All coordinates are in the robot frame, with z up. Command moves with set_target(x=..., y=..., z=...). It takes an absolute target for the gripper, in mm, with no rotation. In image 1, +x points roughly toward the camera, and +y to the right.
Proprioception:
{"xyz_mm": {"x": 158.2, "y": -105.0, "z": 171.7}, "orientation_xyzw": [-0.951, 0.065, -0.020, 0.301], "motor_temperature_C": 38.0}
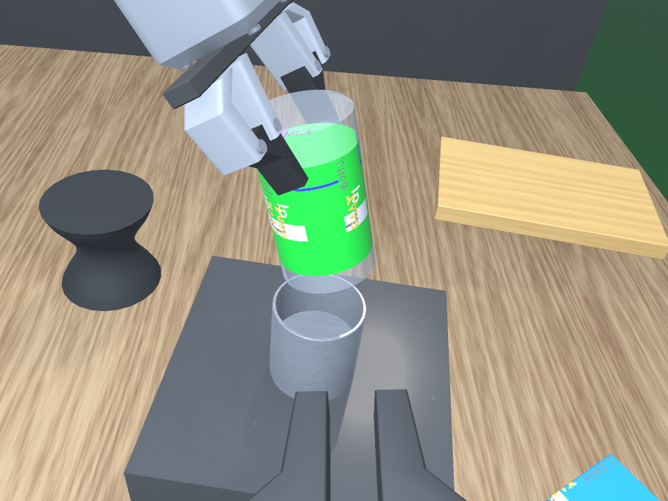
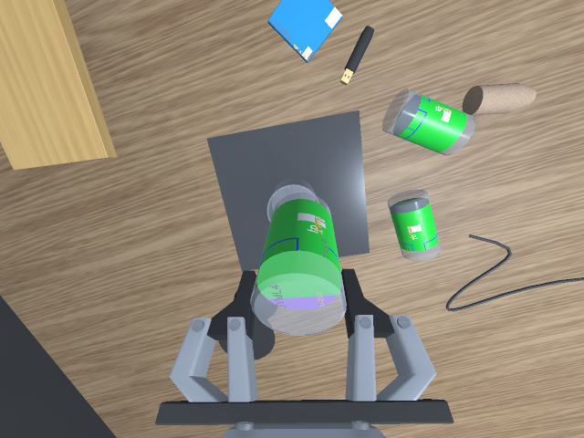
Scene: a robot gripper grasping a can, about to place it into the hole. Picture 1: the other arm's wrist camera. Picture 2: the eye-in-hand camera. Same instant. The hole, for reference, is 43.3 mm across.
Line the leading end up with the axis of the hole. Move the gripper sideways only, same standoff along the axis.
set_target(x=151.7, y=-107.6, z=171.7)
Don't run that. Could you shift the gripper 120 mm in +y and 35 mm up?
set_target(x=158.2, y=15.0, z=206.7)
